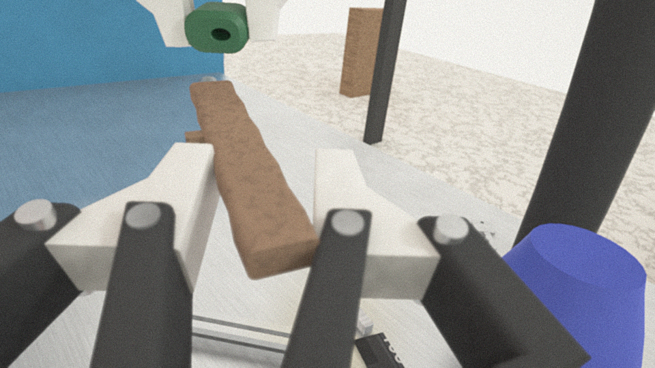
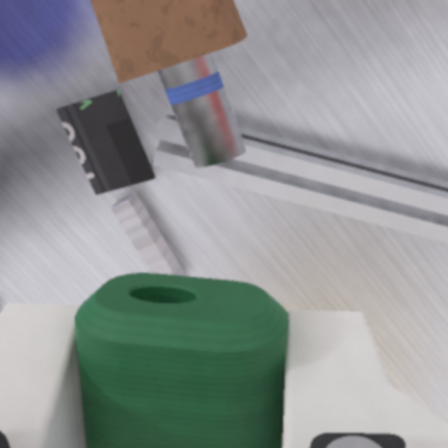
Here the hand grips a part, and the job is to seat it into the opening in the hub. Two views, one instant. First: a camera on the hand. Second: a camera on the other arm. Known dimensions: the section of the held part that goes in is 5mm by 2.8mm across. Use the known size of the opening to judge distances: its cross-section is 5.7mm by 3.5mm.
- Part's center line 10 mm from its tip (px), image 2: (178, 46)
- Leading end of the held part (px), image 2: (220, 159)
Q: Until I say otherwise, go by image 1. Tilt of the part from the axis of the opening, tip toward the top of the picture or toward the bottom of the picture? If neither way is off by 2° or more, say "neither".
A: neither
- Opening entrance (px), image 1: (220, 34)
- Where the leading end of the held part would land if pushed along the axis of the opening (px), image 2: (220, 250)
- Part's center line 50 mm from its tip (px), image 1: (244, 166)
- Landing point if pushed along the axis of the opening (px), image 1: (214, 71)
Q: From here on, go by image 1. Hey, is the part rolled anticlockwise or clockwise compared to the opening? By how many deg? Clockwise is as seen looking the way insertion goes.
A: 0°
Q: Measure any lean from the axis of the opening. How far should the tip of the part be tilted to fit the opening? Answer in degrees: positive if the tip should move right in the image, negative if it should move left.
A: +21°
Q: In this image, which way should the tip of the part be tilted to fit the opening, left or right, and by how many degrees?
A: Right, 21 degrees
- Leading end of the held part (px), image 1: (207, 81)
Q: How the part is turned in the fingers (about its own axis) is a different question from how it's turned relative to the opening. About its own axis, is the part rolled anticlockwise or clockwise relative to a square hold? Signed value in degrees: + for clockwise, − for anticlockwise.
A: 0
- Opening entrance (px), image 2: (163, 293)
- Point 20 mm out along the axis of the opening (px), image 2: (154, 38)
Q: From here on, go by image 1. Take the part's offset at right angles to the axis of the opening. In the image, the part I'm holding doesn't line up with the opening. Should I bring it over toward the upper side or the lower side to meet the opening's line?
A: upper
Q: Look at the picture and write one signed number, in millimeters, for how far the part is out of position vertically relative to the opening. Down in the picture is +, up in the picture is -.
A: +10.6 mm
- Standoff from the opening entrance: 8.6 mm
